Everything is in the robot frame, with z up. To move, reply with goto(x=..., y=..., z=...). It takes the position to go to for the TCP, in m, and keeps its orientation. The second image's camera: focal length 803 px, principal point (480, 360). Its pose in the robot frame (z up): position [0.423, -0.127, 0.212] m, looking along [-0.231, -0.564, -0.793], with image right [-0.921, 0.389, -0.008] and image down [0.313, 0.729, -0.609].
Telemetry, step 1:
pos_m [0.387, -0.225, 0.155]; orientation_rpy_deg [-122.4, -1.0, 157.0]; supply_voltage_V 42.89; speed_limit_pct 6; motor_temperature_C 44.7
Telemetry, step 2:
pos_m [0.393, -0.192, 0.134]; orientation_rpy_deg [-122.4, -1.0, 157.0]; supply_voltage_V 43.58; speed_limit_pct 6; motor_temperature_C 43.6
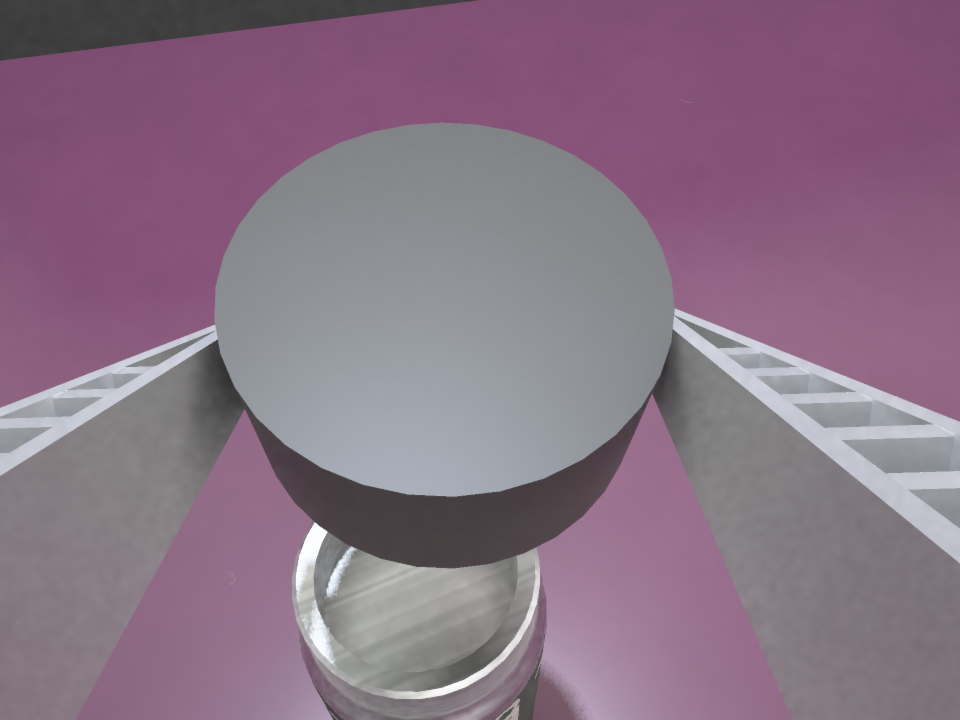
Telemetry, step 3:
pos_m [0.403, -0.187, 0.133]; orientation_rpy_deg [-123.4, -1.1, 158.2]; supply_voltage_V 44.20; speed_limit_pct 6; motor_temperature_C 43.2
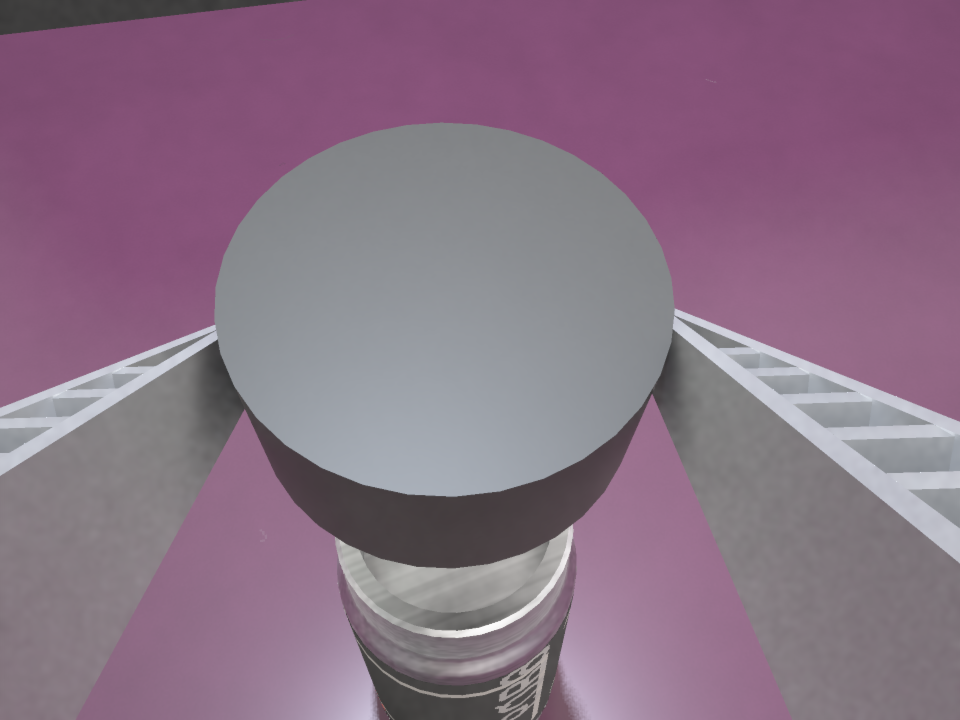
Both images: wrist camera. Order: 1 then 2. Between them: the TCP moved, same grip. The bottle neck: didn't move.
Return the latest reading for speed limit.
6%
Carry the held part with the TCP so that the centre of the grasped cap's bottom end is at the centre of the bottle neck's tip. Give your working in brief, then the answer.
Now at [0.403, -0.187, 0.133]
Move by [-0.001, -0.003, -0.045]
x: 0.403 - 0.001 = 0.402
y: -0.187 - 0.003 = -0.190
z: 0.133 - 0.045 = 0.088
=> goto(x=0.402, y=-0.190, z=0.088)
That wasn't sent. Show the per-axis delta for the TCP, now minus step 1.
[0.016, 0.038, -0.022]
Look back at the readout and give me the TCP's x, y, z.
[0.403, -0.187, 0.133]
